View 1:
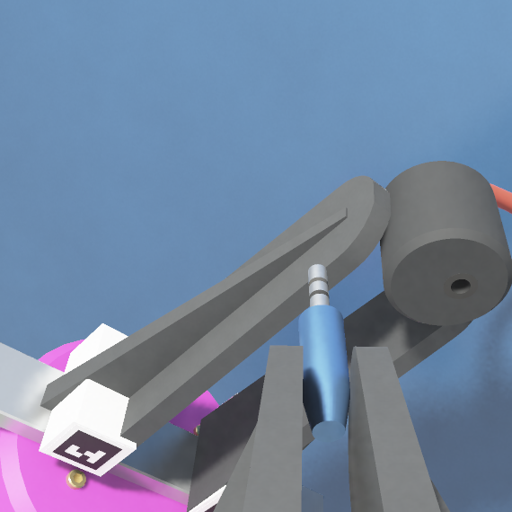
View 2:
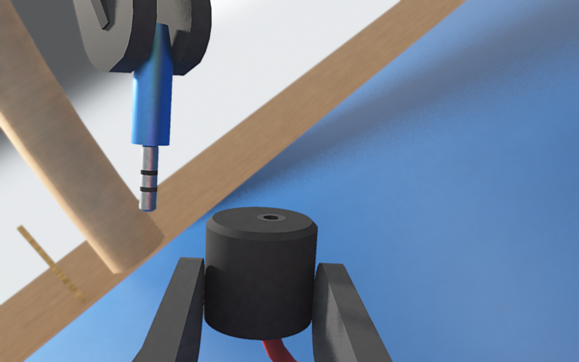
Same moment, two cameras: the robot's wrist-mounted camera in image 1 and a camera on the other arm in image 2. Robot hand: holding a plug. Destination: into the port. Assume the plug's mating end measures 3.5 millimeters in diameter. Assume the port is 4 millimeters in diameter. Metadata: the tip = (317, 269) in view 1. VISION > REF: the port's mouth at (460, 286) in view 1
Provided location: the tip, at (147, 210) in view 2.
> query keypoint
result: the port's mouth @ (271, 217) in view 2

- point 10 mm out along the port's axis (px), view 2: (273, 176)
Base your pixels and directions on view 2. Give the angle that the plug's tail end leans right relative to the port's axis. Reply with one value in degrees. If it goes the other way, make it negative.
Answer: +1
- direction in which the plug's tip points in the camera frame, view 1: [-0.11, -0.62, 0.78]
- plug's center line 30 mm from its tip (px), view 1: (325, 390)
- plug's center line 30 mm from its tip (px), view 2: (153, 65)
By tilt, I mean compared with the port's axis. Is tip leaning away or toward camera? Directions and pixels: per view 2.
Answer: toward
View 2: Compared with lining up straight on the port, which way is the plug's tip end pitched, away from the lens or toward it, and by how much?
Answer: Toward the lens, 3°
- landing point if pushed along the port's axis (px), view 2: (147, 228)
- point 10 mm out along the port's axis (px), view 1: (467, 321)
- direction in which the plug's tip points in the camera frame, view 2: [-0.07, 0.99, 0.13]
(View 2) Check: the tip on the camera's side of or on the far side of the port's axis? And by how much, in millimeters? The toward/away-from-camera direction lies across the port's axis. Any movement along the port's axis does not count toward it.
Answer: camera's side, 11.4 mm
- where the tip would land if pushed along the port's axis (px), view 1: (317, 255)
